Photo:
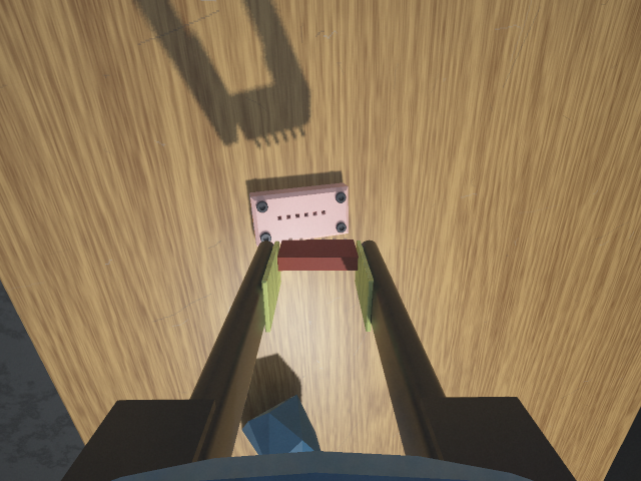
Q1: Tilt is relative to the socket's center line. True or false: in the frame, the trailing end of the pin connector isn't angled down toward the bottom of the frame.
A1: True
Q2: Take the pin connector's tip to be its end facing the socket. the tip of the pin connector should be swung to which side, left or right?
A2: left
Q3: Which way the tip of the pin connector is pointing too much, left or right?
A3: It points too much to the right.
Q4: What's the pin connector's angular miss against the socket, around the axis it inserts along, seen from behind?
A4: 2.5 degrees clockwise
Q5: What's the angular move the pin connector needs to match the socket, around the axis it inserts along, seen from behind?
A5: 2.5 degrees counterclockwise
